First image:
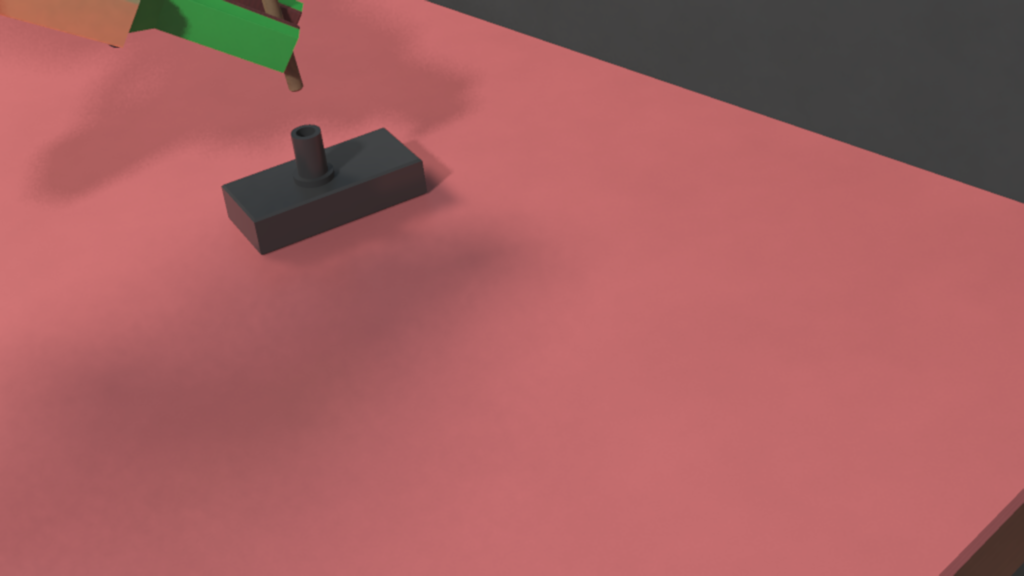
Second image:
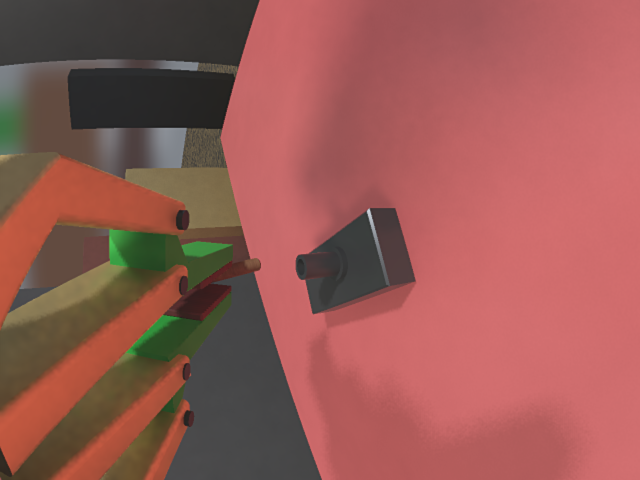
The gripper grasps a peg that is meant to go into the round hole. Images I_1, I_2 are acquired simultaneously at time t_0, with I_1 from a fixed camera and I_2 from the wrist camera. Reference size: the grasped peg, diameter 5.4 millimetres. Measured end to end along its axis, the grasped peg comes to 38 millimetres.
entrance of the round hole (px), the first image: (305, 131)
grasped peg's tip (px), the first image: (296, 89)
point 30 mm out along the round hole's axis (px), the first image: (291, 57)
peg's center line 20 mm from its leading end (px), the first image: (281, 37)
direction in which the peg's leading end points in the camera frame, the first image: [0.22, 0.86, 0.46]
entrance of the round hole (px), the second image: (300, 267)
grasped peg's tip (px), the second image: (259, 263)
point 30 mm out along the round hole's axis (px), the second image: (233, 273)
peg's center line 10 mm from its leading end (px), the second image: (236, 269)
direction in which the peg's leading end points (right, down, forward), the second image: [0.80, -0.19, 0.56]
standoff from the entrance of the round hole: 19 mm
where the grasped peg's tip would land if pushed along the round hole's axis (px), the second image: (300, 259)
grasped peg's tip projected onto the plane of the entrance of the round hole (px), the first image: (305, 136)
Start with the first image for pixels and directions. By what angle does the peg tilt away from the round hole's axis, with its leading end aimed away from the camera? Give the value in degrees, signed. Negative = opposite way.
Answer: -8
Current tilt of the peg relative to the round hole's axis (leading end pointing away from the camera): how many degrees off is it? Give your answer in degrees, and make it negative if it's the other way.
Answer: -8
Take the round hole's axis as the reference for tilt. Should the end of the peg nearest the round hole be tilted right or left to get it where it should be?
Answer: left
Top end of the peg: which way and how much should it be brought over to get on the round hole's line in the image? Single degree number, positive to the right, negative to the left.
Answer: 6°
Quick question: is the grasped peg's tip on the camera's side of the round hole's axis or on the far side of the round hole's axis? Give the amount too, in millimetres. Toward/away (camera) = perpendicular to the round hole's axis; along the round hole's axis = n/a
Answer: 3 mm to the camera's side
